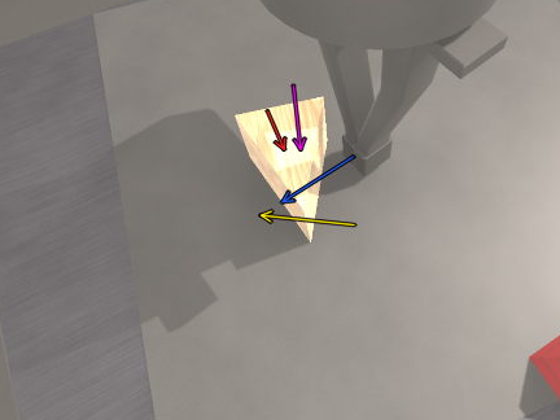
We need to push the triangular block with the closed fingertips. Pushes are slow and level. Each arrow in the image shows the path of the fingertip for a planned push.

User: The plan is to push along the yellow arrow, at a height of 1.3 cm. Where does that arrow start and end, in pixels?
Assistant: From [354, 225] to [261, 215]

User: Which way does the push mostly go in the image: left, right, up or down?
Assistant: left

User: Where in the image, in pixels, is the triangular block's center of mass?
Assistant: [291, 159]

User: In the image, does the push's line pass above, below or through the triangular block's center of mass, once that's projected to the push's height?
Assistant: Below it

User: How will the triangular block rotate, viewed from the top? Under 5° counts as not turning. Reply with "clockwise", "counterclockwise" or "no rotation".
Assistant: clockwise
